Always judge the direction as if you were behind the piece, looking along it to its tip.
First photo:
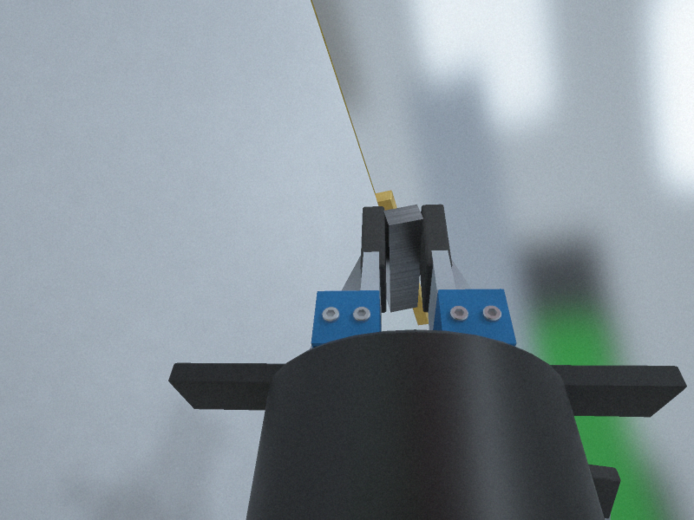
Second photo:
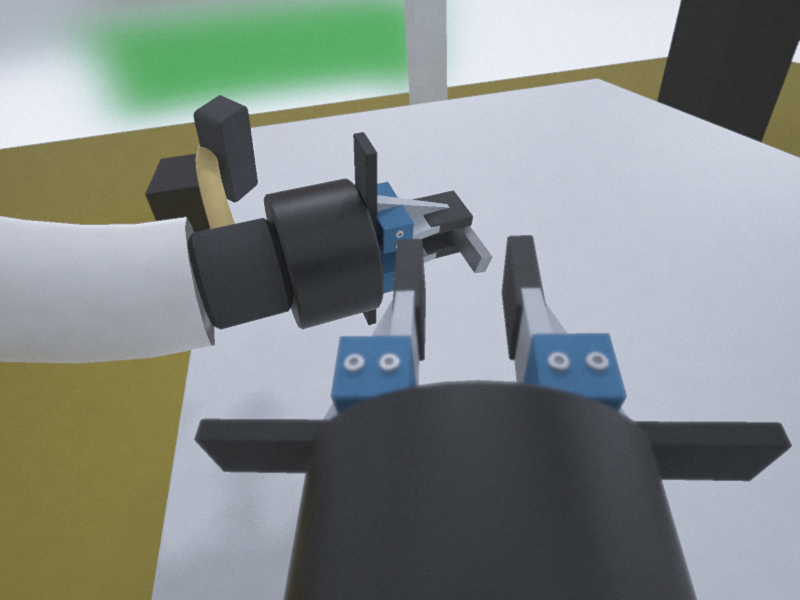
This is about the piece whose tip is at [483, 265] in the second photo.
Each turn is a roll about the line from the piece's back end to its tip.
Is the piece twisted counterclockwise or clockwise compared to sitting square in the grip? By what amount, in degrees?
counterclockwise, 13.0 degrees
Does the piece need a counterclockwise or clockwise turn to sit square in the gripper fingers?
clockwise
